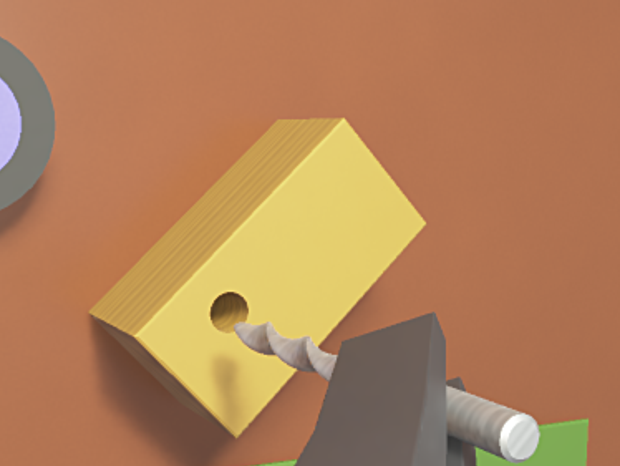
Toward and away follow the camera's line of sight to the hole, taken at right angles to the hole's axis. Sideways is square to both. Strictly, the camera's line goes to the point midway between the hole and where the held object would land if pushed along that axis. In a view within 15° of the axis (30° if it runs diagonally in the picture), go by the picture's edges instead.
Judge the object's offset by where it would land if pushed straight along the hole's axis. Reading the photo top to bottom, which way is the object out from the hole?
Toward the bottom

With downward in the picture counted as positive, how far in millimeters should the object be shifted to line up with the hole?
-2 mm

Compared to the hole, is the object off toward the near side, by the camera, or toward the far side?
Toward the near side, 2 mm.

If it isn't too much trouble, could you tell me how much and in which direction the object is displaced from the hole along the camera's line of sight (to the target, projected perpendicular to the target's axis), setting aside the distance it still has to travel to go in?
2 mm toward the camera
